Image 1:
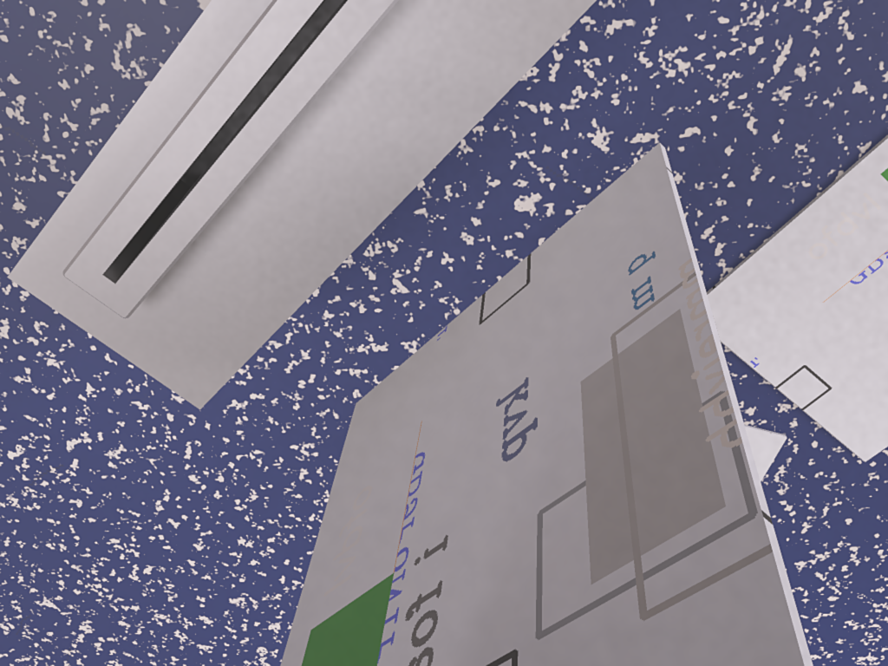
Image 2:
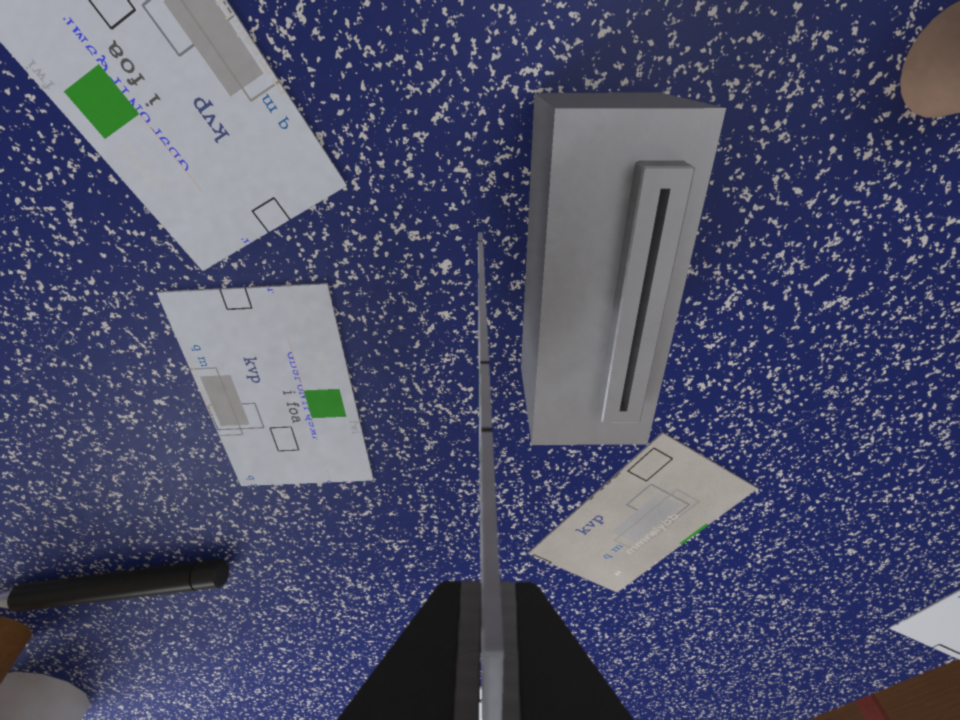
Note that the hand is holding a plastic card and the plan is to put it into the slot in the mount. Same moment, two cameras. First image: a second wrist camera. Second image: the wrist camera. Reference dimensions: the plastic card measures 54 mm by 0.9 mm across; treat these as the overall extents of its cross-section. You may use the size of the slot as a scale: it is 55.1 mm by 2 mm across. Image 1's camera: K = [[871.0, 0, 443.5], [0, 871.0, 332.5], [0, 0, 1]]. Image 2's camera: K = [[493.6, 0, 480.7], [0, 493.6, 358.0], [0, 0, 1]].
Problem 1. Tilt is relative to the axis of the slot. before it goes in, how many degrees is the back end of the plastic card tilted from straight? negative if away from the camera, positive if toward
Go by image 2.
+4°
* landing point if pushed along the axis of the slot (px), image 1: (492, 277)
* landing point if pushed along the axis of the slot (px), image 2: (480, 344)
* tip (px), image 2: (480, 351)
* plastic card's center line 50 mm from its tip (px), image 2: (483, 515)
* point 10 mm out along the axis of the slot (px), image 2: (655, 336)
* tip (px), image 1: (492, 289)
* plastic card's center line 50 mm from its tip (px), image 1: (459, 620)
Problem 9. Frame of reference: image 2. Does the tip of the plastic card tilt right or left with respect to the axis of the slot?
left
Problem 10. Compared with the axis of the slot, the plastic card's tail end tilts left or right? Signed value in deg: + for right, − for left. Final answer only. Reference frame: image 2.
+2
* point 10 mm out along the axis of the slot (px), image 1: (206, 159)
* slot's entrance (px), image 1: (229, 130)
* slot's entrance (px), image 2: (641, 314)
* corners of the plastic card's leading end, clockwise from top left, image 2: (478, 239), (482, 239), (482, 443), (479, 443)
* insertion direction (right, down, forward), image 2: [-0.01, -0.53, 0.85]
